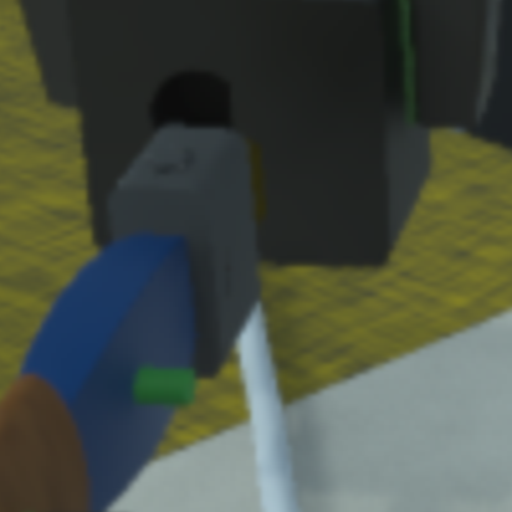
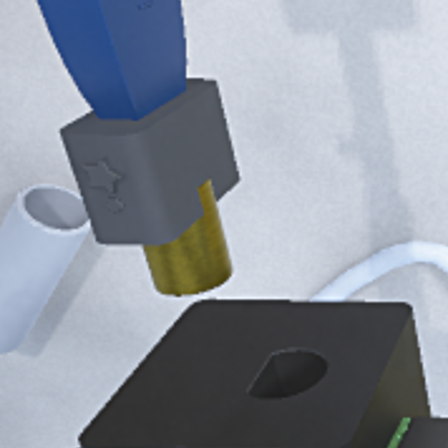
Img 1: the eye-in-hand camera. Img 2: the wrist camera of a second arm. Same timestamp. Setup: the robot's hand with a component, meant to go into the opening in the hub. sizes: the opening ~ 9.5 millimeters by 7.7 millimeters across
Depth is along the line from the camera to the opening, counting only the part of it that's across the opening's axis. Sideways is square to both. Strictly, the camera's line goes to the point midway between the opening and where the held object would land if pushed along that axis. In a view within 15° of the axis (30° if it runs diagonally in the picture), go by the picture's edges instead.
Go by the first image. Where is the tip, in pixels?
(238, 176)
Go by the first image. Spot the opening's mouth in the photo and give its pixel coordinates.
(200, 117)
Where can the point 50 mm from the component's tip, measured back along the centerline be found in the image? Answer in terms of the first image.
(26, 501)
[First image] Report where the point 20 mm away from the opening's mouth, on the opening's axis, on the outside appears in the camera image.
(131, 199)
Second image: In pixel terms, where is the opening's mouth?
(284, 372)
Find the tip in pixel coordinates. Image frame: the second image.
(193, 278)
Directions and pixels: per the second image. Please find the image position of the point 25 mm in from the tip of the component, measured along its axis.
(131, 59)
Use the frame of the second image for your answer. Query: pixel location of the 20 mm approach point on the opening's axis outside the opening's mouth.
(243, 228)
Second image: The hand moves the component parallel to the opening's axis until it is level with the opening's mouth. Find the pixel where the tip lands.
(223, 371)
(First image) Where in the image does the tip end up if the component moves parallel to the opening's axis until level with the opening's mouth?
(276, 123)
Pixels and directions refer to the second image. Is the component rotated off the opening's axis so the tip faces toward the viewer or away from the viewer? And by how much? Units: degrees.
Toward, 2.3°
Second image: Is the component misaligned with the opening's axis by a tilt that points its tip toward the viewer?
Yes
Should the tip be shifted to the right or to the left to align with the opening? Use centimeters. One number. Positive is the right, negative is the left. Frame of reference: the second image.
0.62
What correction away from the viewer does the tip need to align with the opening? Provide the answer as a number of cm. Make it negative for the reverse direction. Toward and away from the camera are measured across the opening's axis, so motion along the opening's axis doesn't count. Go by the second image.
-0.39
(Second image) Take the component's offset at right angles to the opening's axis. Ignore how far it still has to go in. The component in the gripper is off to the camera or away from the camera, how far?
Away from the camera, 3.9 mm.
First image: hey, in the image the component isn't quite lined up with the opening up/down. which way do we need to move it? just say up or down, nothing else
up
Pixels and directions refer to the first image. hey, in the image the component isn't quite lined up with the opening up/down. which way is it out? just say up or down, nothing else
down
